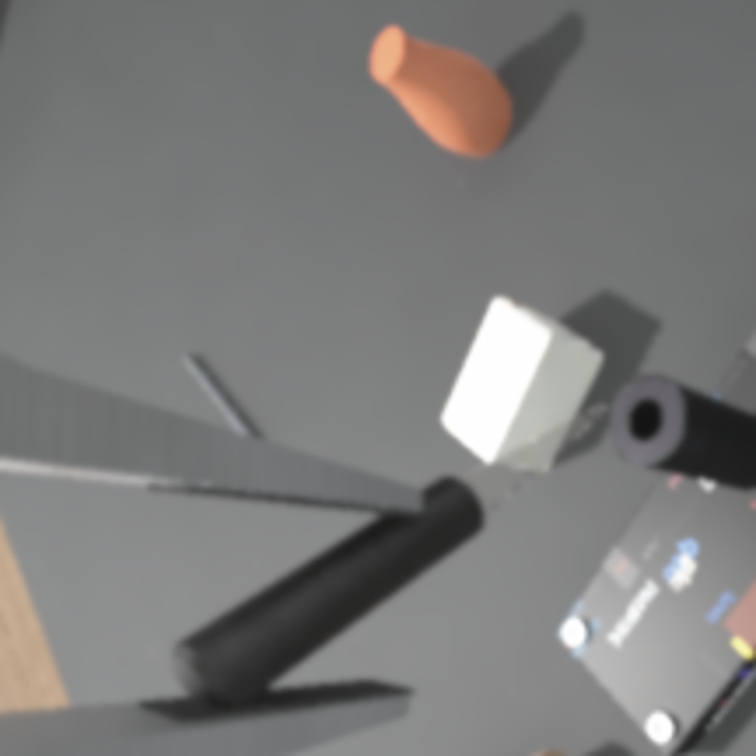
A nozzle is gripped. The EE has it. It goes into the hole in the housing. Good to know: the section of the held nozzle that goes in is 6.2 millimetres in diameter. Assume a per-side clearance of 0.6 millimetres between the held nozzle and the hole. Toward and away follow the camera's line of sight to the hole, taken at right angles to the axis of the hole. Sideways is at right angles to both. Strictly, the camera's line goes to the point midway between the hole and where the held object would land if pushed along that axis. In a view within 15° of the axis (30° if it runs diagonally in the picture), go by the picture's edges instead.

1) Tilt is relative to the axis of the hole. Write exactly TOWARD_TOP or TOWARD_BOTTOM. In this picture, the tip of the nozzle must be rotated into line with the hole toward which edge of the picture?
TOWARD_BOTTOM
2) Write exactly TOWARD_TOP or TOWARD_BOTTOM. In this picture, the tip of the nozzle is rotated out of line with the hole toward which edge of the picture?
TOWARD_TOP
